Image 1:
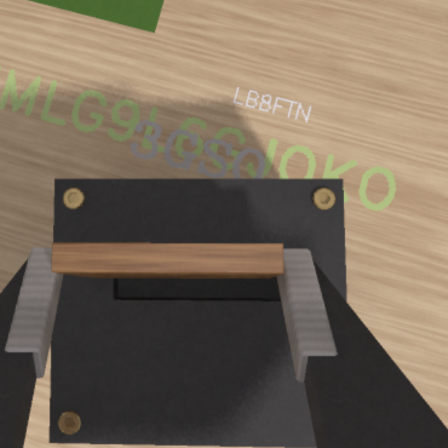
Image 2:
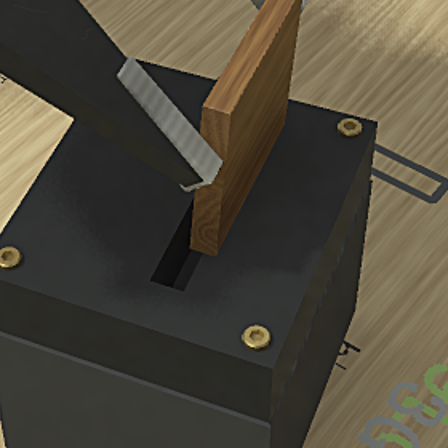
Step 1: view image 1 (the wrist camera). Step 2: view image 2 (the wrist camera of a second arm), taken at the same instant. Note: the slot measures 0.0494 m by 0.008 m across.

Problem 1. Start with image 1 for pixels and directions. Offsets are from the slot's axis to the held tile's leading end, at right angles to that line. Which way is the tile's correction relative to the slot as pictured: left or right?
Right

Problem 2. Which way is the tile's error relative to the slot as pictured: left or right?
Left

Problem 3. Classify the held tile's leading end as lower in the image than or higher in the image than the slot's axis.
Higher

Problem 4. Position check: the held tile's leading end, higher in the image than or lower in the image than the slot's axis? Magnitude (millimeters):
Higher, 4.9 mm

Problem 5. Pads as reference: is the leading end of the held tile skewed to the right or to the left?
Right

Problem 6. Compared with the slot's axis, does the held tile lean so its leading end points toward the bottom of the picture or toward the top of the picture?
Down

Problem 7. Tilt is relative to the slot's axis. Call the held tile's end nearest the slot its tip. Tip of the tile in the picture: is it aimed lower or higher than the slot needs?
lower
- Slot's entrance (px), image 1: [206, 285]
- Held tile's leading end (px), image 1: [176, 266]
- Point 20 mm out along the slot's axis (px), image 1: [210, 287]
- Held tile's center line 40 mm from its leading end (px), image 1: [166, 258]
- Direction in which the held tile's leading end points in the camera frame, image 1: [0.11, 0.17, 0.98]
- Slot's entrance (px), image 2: [207, 207]
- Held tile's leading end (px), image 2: [239, 184]
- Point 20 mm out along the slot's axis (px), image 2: [207, 146]
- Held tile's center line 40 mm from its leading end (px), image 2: [255, 49]
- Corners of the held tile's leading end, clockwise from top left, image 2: [260, 118], [284, 125], [215, 257], [189, 249]
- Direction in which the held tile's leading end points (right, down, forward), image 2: [-0.02, 0.74, 0.67]
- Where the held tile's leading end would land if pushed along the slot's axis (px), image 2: [239, 189]
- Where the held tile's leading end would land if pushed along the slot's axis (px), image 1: [176, 266]

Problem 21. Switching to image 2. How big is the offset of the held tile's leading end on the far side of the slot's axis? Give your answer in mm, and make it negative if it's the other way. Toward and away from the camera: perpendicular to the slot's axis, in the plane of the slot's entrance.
5.8

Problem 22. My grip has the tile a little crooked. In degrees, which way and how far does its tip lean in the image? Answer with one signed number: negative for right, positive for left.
3.7°

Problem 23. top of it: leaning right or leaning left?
right
